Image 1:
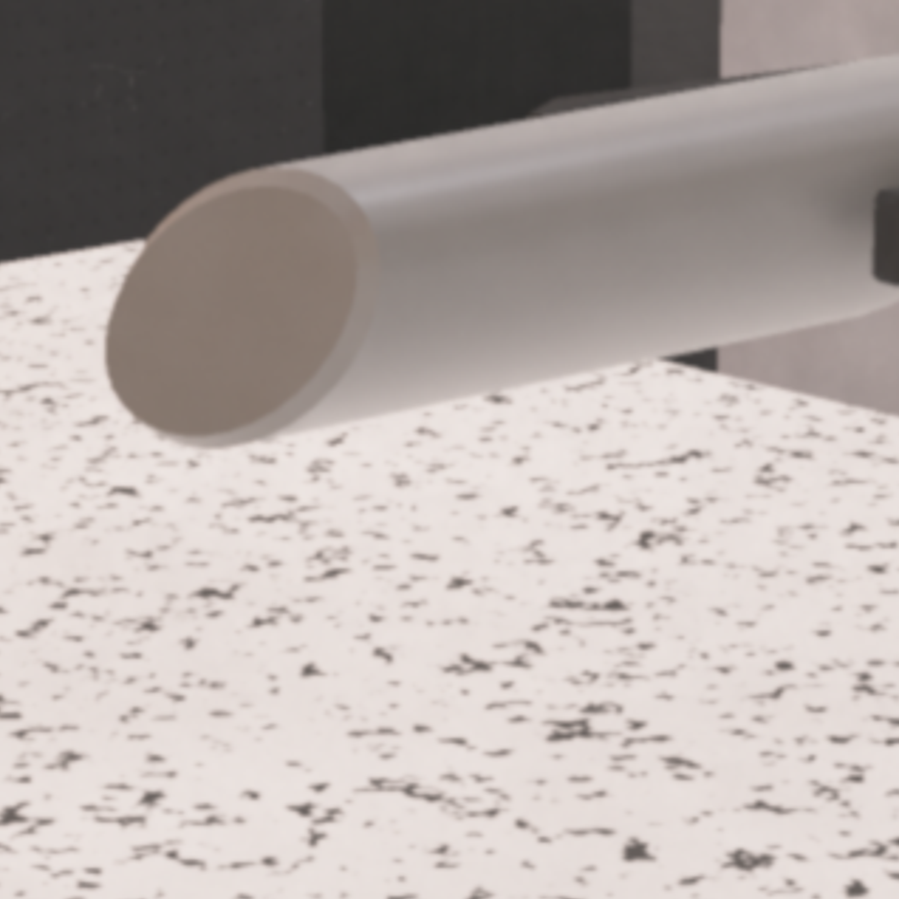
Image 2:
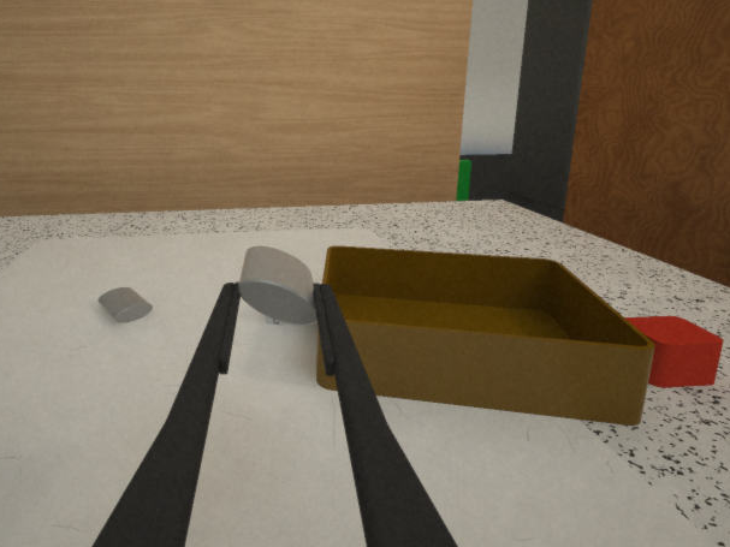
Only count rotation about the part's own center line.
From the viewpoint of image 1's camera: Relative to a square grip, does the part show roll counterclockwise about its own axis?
yes
